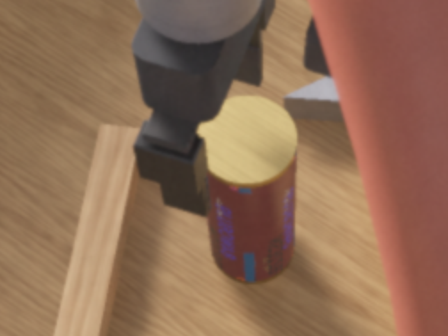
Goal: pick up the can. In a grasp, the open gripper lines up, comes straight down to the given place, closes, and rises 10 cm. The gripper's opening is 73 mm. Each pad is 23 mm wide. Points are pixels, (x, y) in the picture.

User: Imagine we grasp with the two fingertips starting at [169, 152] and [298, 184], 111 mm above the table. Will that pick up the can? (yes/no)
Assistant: yes
